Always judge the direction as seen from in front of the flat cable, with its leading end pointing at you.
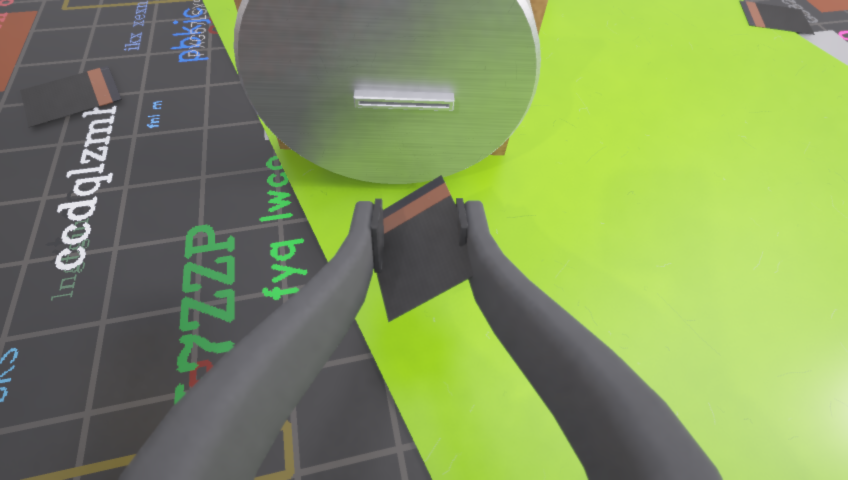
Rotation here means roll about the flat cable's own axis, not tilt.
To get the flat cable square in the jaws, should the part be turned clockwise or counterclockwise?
counterclockwise
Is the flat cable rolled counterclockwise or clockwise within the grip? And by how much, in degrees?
28.3 degrees clockwise
